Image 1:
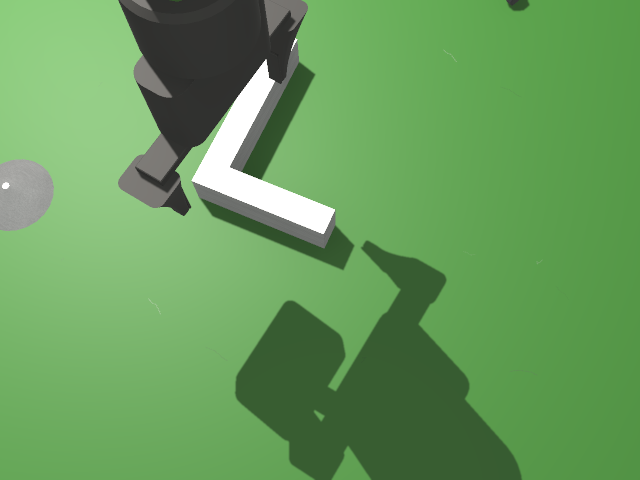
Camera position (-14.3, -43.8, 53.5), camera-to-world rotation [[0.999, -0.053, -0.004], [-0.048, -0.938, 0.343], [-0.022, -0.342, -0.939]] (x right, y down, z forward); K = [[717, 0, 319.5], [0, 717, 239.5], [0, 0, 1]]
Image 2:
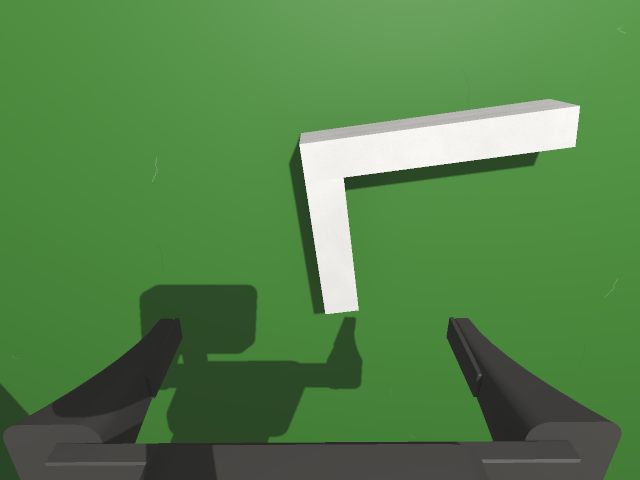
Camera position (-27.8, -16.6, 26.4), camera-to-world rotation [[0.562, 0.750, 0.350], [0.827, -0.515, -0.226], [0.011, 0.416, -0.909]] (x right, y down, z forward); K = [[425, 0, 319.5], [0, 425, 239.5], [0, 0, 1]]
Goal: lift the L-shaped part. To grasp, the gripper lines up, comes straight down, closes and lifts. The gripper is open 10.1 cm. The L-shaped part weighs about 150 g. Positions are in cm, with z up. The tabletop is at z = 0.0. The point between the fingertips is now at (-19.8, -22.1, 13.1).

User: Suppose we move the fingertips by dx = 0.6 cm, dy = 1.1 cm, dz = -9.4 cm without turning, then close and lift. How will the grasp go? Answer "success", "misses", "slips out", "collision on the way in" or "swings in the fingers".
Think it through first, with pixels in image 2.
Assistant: Open fingertips: (249, 227) and (423, 227)
Their height above the table: 3.7 cm
Way in: clear.
Between the pads: nothing. They close 0.5 cm short of it.
Answer: misses

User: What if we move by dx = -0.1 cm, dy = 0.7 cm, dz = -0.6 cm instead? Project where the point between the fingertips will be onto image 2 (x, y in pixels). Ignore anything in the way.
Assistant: (328, 308)

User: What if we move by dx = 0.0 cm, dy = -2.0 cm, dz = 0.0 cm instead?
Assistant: (272, 351)

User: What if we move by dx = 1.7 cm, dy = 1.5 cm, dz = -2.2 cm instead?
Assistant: (366, 307)

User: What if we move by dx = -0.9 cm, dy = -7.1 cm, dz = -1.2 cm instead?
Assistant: (169, 373)

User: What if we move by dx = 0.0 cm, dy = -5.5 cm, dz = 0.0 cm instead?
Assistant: (203, 390)

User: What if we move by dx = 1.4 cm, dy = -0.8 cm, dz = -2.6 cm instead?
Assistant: (318, 322)

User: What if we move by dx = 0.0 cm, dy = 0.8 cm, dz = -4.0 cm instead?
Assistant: (329, 266)

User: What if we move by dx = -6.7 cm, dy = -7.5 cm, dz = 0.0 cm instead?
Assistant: (40, 299)
